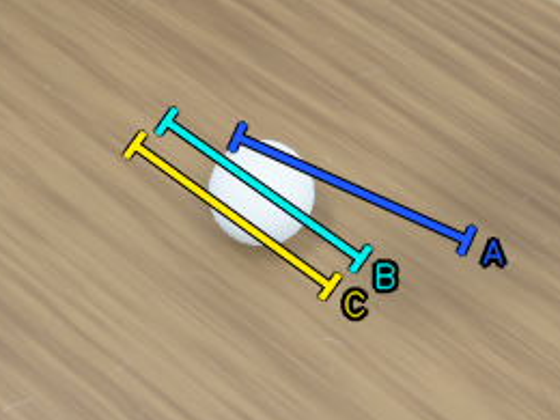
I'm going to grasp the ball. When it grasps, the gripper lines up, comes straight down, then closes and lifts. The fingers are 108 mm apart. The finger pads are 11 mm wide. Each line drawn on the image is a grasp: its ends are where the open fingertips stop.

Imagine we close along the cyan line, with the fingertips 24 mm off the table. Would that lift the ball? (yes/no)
yes
